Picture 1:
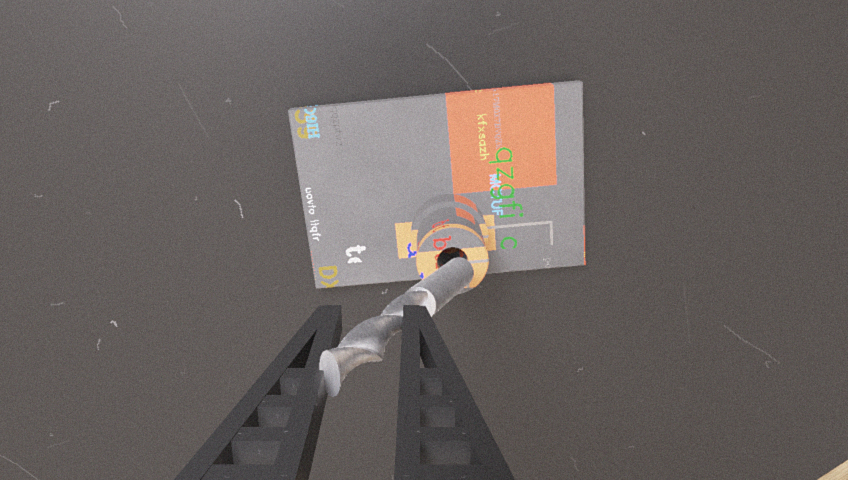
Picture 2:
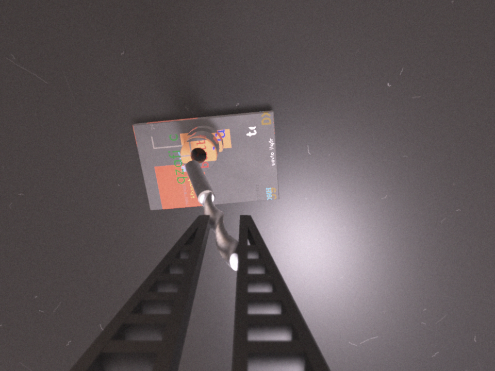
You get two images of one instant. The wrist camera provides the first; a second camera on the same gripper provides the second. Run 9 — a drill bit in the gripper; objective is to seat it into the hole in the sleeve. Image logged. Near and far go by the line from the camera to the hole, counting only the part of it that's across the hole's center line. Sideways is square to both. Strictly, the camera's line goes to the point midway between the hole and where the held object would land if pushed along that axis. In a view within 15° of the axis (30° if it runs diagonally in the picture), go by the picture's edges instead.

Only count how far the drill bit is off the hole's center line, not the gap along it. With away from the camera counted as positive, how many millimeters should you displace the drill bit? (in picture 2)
-3 mm
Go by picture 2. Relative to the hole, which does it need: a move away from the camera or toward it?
toward
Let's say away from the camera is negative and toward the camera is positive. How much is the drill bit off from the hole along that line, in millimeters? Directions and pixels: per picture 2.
-3 mm
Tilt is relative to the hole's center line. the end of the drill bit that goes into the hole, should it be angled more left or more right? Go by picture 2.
right
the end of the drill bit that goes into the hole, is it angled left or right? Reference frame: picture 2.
left
